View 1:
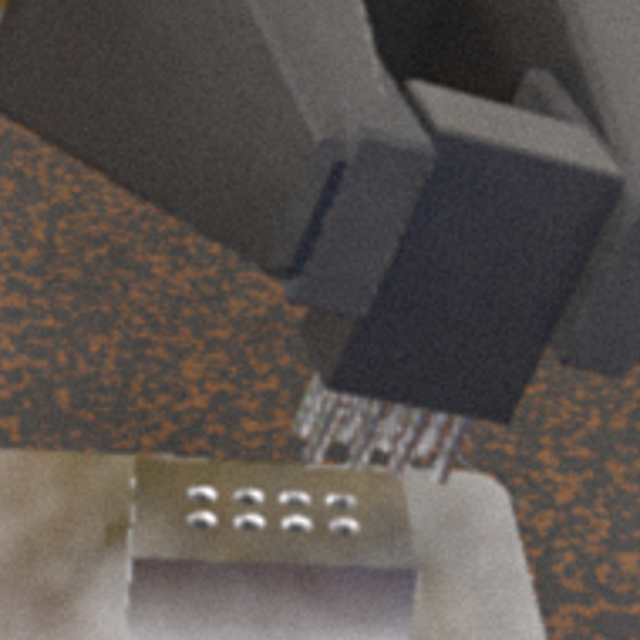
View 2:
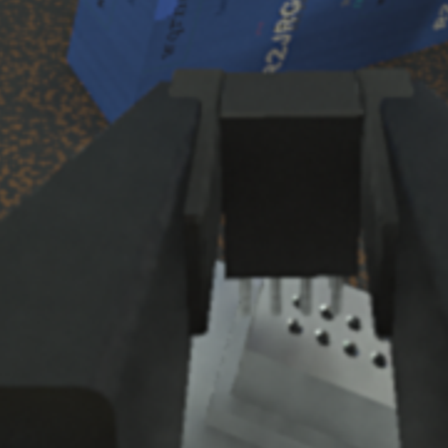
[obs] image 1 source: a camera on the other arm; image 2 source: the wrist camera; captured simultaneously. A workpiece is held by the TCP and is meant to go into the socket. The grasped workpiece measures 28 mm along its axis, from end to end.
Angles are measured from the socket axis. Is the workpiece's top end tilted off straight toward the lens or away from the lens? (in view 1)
Away from the lens, 2 degrees.
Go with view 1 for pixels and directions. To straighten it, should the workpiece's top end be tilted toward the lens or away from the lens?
Toward the lens, 2 degrees.
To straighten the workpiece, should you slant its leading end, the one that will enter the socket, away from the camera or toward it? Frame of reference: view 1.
away
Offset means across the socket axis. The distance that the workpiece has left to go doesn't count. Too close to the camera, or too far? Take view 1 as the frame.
Too far.
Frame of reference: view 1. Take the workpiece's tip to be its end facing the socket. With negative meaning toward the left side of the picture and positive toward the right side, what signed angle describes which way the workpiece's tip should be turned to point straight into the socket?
+15°
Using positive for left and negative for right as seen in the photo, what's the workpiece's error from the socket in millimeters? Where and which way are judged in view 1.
-7 mm
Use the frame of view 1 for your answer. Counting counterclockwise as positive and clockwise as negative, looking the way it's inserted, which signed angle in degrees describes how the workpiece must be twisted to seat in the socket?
-12°
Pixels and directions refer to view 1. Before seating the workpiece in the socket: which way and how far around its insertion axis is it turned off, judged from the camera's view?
counterclockwise 12°
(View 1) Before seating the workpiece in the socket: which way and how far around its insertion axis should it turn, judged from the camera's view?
clockwise 12°
